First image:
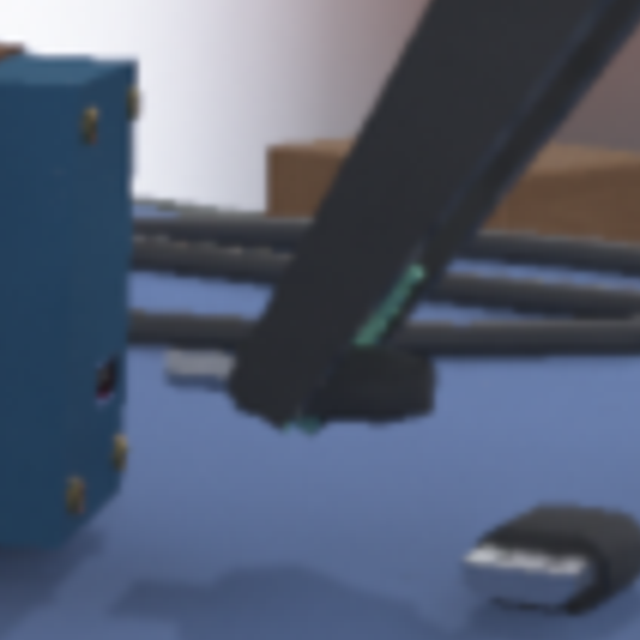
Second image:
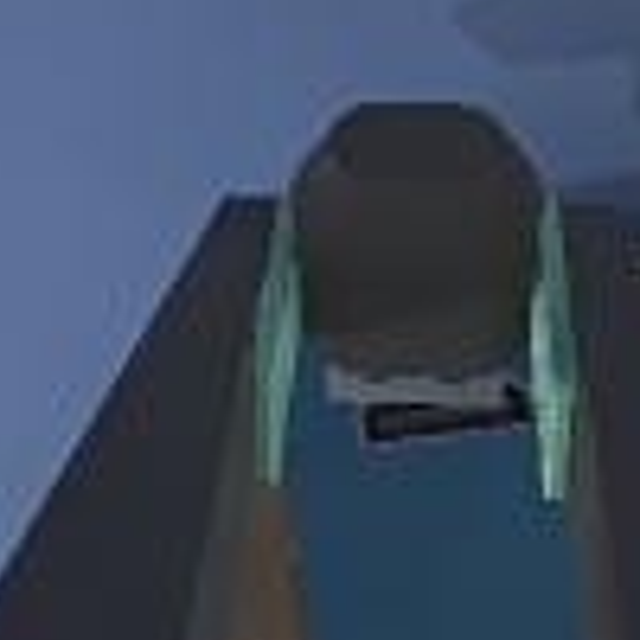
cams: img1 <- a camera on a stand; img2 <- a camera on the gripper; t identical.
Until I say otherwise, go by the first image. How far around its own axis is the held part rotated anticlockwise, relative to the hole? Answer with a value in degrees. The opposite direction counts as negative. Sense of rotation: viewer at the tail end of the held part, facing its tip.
-11
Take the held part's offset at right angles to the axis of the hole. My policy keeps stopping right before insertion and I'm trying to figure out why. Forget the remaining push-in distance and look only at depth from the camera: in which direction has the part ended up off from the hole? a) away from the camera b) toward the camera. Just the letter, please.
a
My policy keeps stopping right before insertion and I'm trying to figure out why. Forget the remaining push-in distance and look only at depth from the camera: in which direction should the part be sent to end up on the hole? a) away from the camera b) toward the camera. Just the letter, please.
b
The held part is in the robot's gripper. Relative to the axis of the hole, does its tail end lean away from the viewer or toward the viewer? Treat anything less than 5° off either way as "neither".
neither
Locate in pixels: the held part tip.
(174, 370)
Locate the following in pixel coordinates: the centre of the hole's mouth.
(106, 379)
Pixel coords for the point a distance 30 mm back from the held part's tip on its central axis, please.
(405, 386)
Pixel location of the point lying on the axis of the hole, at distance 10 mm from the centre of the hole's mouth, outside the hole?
(183, 385)
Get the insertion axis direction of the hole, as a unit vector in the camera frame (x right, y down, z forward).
[-0.98, -0.06, 0.19]
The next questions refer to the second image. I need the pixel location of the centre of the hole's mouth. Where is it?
(444, 408)
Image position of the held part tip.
(414, 380)
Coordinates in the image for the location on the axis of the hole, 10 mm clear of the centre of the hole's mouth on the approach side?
(444, 350)
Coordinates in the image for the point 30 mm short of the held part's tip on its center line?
(416, 169)
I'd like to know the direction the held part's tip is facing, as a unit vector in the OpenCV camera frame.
[0.07, 0.58, 0.81]
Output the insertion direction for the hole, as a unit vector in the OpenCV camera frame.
[0.09, 0.58, 0.81]
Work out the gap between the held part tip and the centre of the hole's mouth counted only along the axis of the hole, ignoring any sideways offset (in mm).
8 mm
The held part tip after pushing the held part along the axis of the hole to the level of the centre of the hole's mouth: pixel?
(416, 427)
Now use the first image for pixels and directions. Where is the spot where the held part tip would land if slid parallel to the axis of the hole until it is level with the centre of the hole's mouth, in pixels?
(111, 365)
